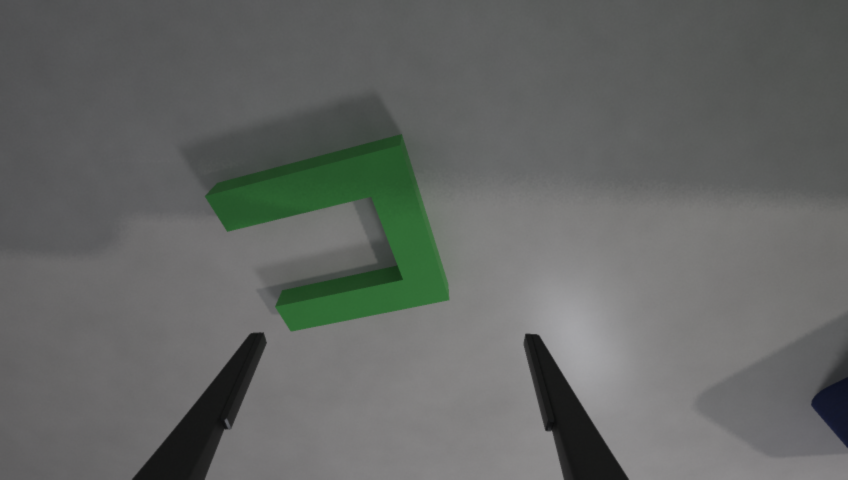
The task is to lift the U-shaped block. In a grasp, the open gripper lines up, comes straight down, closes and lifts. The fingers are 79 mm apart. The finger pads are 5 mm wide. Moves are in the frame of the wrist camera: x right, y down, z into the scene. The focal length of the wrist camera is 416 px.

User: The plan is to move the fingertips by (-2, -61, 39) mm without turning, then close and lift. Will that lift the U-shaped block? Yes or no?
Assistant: No

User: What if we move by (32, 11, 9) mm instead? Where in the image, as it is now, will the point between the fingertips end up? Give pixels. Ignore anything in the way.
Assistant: (494, 365)

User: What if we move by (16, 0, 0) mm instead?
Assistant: (447, 337)

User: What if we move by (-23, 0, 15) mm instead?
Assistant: (331, 326)

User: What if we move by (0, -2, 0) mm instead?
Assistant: (394, 331)

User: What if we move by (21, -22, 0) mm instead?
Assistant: (463, 264)

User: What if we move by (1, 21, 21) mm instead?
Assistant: (402, 382)
